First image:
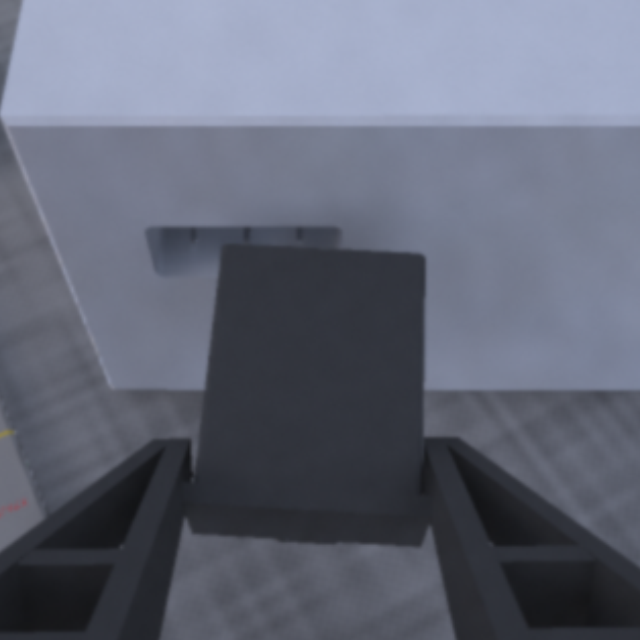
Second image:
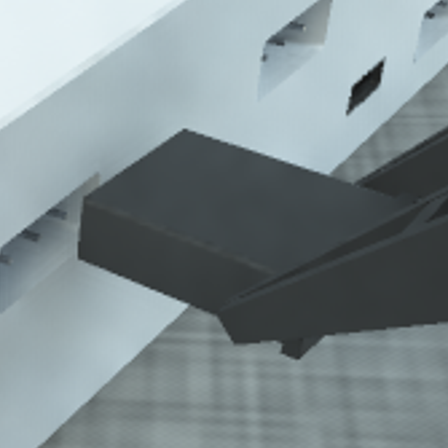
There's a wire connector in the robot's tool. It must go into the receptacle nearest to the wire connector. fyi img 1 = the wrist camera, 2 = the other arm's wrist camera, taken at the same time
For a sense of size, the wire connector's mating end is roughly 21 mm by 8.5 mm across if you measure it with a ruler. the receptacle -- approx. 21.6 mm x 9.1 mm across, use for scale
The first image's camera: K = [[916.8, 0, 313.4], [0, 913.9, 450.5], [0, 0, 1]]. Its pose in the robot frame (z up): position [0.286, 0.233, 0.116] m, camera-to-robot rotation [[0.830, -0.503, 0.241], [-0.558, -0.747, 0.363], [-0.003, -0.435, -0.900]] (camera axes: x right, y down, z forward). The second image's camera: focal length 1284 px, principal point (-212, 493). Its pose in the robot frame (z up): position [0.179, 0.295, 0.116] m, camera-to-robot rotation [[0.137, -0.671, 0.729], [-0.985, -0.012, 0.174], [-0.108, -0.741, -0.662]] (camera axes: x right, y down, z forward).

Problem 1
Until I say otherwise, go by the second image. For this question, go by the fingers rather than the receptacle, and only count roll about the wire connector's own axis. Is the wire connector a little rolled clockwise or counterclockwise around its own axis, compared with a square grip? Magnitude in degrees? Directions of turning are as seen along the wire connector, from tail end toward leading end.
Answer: 0°
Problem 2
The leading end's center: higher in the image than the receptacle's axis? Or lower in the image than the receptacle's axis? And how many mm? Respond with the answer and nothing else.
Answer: 8.2 mm higher
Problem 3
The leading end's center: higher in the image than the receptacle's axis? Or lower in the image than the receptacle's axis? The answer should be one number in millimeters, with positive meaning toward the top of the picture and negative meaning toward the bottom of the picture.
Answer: 8.2
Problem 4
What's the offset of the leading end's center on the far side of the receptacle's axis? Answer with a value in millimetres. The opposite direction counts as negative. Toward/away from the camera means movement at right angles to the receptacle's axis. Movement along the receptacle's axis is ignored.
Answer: 4.9
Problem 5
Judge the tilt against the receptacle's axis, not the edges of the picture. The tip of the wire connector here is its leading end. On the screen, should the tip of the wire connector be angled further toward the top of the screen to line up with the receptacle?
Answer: No
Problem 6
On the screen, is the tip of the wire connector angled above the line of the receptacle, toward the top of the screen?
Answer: Yes
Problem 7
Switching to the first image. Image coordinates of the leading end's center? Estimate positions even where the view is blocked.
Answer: (323, 270)
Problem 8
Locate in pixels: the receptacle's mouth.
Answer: (245, 252)
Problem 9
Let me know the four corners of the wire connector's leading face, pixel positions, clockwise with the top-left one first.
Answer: (220, 240), (426, 251), (417, 297), (227, 287)
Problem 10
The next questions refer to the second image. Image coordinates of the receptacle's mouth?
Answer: (49, 242)
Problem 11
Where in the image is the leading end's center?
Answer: (130, 192)
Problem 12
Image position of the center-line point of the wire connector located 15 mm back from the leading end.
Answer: (244, 234)
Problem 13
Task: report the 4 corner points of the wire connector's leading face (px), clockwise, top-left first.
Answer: (81, 196), (185, 125), (175, 188), (75, 261)
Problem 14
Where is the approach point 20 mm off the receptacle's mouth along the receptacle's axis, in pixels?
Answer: (203, 291)
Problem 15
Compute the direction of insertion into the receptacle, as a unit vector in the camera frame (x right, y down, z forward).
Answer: [-0.74, -0.39, 0.55]
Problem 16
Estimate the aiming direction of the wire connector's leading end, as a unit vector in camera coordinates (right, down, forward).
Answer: [-0.70, -0.44, 0.55]
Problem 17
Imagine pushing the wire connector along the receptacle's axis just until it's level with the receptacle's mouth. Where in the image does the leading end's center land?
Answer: (90, 180)
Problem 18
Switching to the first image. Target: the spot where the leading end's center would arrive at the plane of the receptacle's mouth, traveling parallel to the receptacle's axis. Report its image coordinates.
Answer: (323, 229)
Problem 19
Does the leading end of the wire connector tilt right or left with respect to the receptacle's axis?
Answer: right
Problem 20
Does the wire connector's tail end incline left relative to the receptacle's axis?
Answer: yes
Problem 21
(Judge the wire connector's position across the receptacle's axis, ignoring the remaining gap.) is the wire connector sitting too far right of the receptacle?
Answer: yes
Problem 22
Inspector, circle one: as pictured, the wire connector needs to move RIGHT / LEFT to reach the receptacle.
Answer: Left
